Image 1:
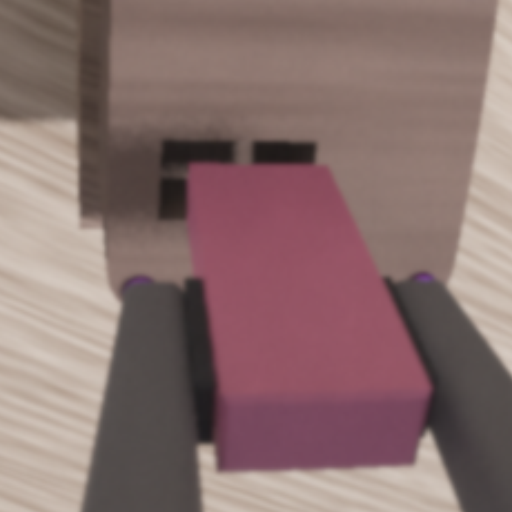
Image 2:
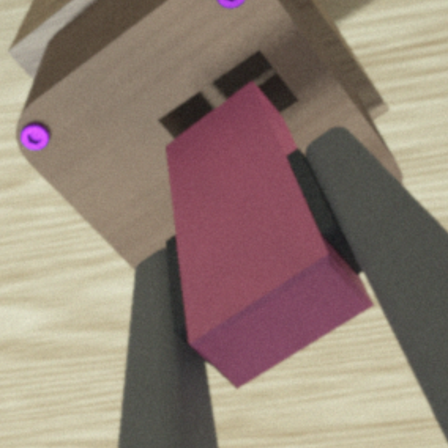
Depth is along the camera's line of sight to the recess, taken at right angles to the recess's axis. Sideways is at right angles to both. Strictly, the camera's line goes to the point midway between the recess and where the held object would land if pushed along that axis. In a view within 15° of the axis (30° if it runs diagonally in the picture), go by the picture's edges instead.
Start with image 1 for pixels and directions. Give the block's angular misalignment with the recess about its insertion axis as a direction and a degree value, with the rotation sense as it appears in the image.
anticlockwise 1.6 deg
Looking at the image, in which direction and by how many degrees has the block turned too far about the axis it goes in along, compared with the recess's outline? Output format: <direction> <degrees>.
counterclockwise 1.6
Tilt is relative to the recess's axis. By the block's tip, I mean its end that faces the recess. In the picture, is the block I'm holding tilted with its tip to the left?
No
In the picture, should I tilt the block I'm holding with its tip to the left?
Yes
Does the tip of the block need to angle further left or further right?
Further left
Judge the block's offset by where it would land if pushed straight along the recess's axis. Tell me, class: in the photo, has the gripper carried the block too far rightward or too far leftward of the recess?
It has carried it too far rightward.
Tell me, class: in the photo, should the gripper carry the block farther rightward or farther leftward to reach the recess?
It should carry it farther leftward.
